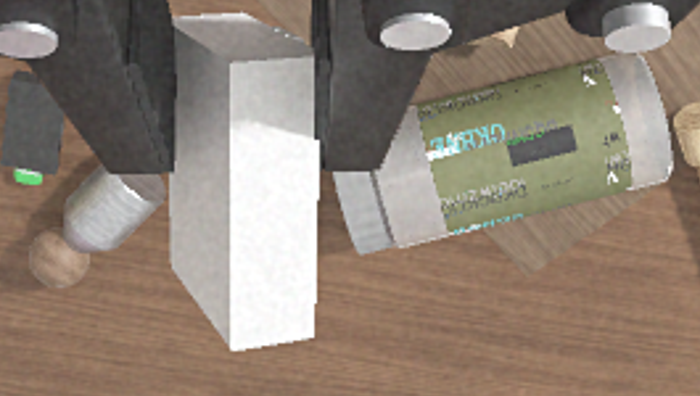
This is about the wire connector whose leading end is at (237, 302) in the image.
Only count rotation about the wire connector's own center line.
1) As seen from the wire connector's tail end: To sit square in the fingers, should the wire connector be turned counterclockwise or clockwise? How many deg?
clockwise, 21°
